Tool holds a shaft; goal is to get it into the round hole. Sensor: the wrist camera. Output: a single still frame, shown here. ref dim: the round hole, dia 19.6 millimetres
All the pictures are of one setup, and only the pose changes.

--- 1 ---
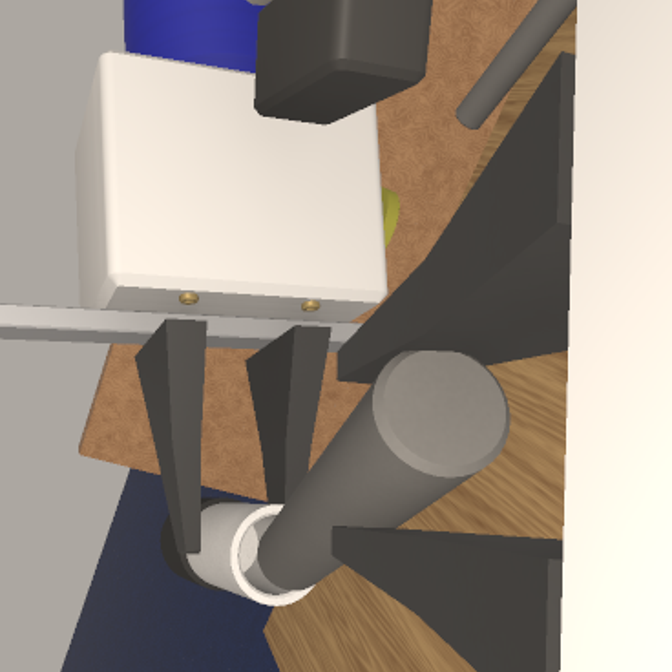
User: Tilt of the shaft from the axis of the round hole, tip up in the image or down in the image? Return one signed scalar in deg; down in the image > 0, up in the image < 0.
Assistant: 13
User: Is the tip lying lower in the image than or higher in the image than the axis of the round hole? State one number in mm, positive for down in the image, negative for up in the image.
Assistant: -0.5
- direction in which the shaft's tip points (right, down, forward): [-0.10, 0.28, 0.96]

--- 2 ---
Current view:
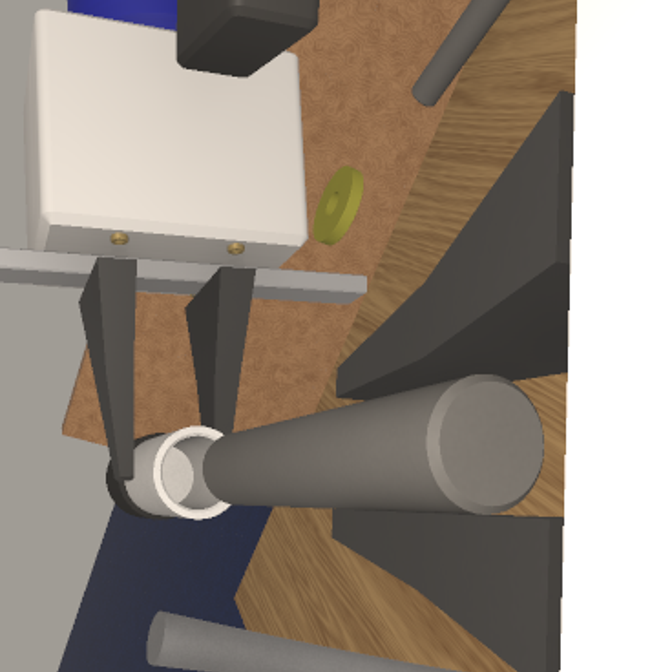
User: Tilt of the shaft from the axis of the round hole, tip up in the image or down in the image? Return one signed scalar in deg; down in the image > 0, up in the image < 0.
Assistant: 0
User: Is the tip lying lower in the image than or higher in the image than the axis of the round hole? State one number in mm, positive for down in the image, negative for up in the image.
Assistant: 0.0
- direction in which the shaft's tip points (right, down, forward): [-0.31, 0.00, 0.95]

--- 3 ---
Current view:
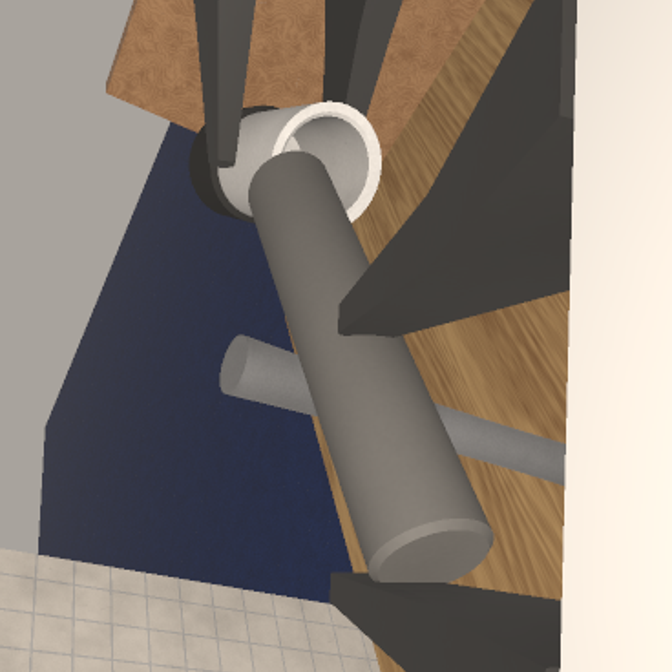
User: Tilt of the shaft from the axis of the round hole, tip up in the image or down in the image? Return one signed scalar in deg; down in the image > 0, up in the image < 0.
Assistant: -28
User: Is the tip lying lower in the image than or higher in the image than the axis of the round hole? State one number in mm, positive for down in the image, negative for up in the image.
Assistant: 4.1
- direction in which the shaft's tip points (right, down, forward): [-0.15, -0.79, 0.60]

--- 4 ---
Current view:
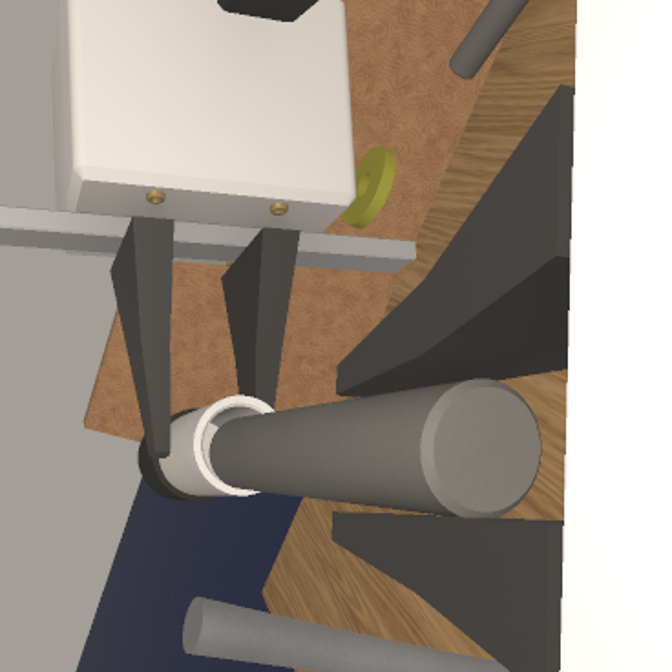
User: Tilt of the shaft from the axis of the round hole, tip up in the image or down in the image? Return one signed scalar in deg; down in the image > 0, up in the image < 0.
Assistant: -3
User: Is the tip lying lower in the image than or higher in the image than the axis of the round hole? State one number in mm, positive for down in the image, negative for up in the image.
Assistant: 1.8
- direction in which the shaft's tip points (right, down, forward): [-0.28, -0.04, 0.96]

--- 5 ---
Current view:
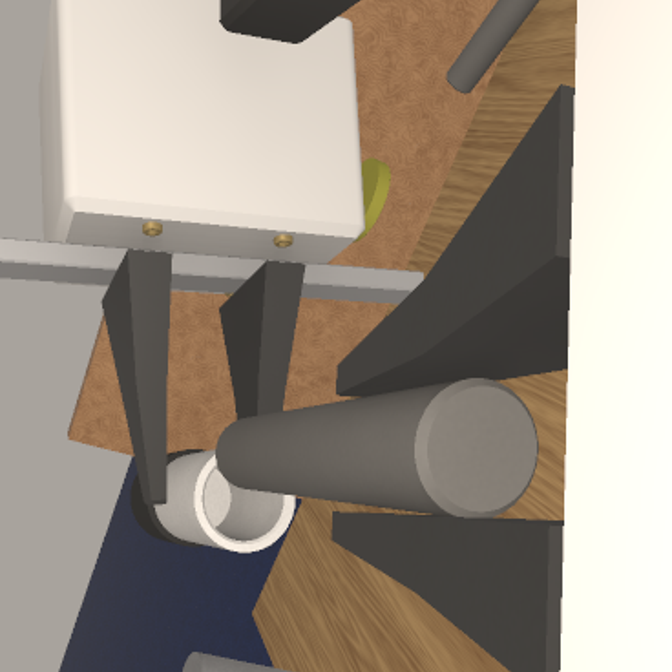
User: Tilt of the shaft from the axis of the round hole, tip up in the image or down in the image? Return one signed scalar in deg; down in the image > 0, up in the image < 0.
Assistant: -3
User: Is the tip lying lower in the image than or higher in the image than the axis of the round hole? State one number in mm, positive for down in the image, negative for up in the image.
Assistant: -10.2
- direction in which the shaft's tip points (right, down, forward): [-0.26, -0.04, 0.96]

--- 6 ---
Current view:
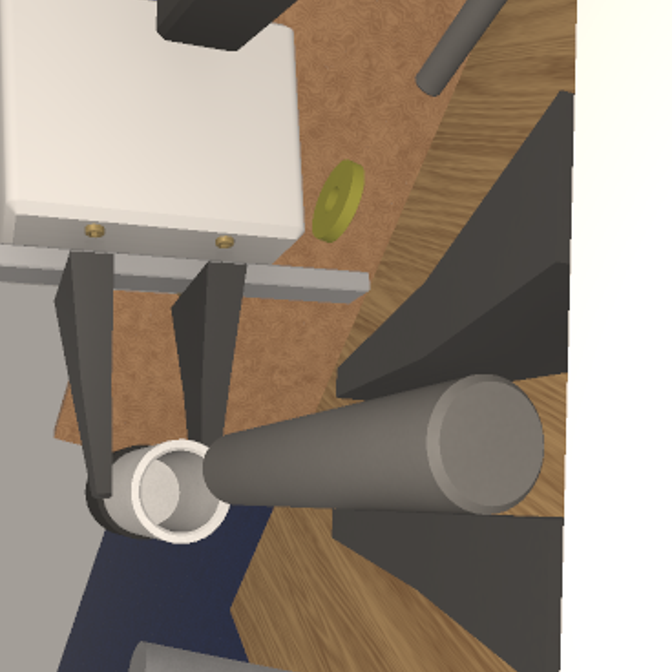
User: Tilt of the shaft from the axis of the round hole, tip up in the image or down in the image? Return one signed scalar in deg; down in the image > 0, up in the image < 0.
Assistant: 0
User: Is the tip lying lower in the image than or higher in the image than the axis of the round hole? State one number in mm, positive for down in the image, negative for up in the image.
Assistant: -4.4
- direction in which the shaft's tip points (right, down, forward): [-0.31, 0.00, 0.95]

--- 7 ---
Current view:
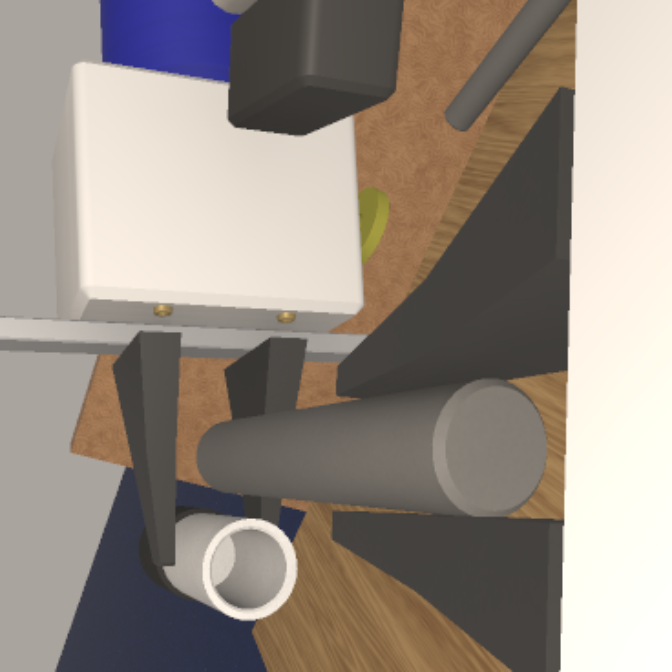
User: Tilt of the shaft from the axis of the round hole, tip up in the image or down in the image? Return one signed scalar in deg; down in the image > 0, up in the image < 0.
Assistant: -1
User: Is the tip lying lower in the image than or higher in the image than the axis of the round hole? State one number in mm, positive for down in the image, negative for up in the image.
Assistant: -25.6
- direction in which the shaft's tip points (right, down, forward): [-0.33, -0.03, 0.94]

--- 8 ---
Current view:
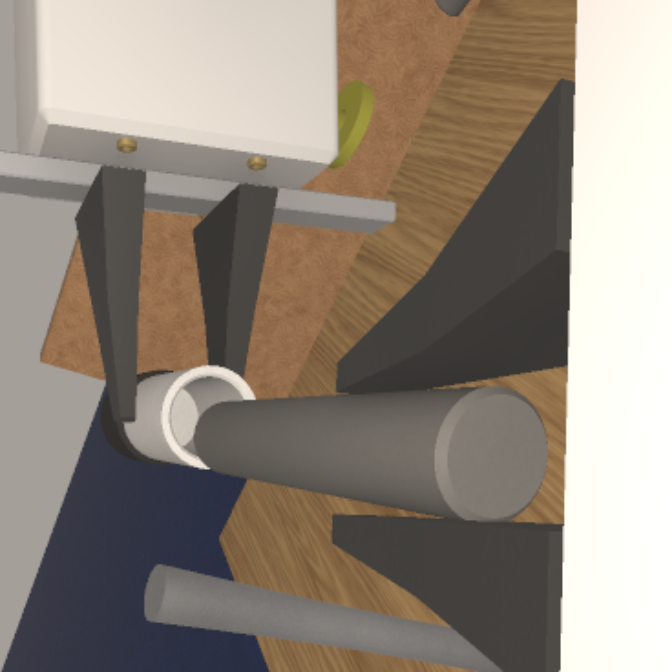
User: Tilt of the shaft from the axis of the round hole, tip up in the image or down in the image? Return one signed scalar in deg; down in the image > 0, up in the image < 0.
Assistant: 0
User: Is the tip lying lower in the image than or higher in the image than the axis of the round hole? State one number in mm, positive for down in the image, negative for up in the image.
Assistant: 4.5
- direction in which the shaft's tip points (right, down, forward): [-0.34, -0.09, 0.93]
